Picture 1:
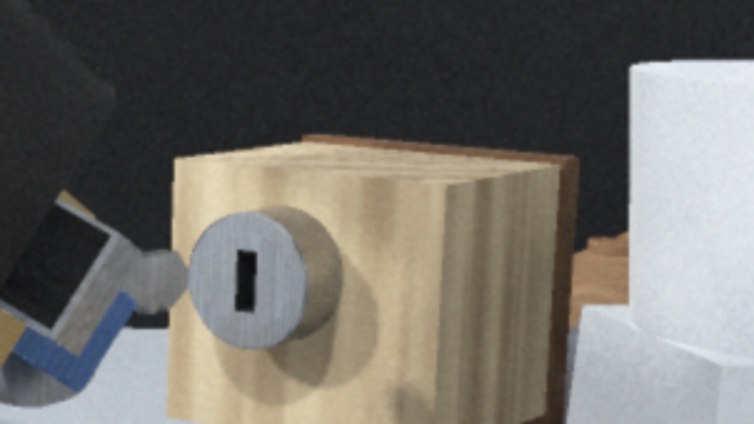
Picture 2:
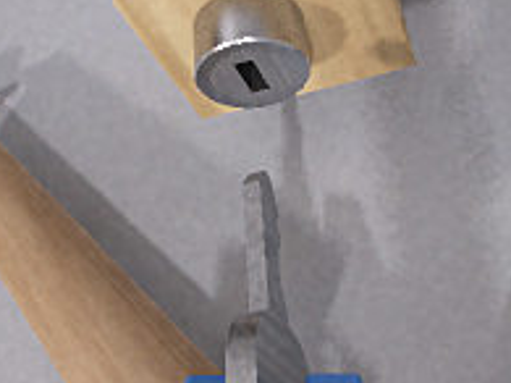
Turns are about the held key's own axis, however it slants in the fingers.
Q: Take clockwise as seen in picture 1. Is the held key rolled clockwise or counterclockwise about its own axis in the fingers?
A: counterclockwise
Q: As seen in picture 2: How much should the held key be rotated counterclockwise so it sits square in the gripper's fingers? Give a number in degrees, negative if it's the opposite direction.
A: -20
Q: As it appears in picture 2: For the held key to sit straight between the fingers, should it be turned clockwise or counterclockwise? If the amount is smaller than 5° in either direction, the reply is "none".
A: clockwise
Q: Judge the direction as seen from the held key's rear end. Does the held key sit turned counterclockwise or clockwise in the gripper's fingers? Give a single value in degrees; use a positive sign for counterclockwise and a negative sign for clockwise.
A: 20
